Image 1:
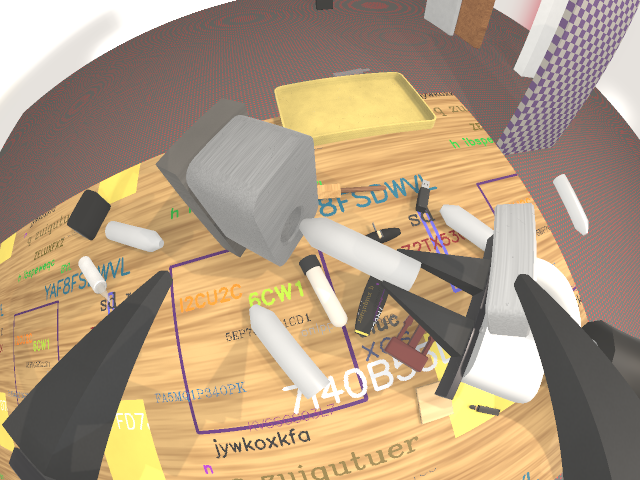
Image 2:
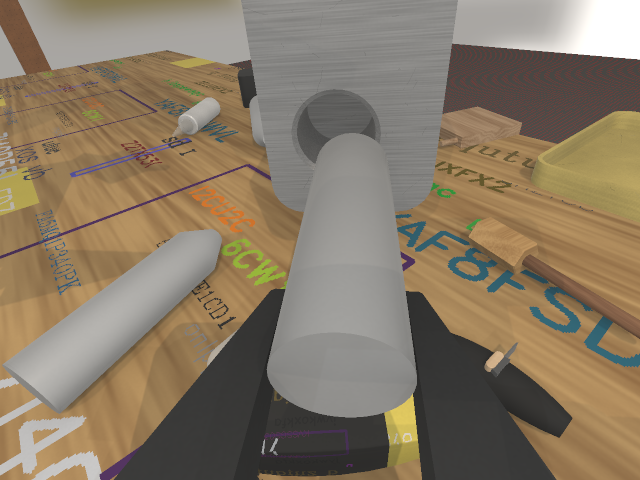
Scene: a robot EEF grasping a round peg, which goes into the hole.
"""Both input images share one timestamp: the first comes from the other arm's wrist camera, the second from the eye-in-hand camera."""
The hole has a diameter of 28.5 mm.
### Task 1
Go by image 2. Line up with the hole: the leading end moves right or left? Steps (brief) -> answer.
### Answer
Leading end at (352, 150), hole at (335, 136)
Gap along the axis ≈ 3.7 mm
Pushed straight in, it lands at (352, 146)
Its miss has a component of 18.1 px right
Scale that way ≈ 2.77 px/mm
Offset = 18.1 / 2.77 = 6.5 mm
So: Left

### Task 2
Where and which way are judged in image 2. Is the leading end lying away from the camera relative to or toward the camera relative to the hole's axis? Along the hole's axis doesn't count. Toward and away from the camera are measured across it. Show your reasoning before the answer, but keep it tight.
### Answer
Image 2: leading end at (352, 150), hole at (335, 136)
Image 1: leading end at (302, 224), hole at (292, 225)
Let g be the gap along the axis, d the offset away from image 2's camera, and s the offset to the right in image 2
s ≈ 6.5 mm
In image 2 it looks 4.0 mm out along the axis: 0.36 g + 0.93 d - 0.06 s = 4.0
In image 1 it looks 5.5 mm out along the axis: 0.94 g + 0.3 d + 0.16 s = 5.5
Solving: g = 3.7 mm, d = 3.3 mm
So: Away
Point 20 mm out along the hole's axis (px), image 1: (317, 237)
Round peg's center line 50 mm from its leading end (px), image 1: (363, 253)
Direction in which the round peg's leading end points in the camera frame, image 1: [-0.88, -0.42, 0.23]
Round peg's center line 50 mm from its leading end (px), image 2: (348, 234)
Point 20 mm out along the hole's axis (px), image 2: (331, 159)
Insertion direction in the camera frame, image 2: [0.09, -0.60, 0.79]
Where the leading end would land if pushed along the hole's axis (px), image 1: (297, 222)
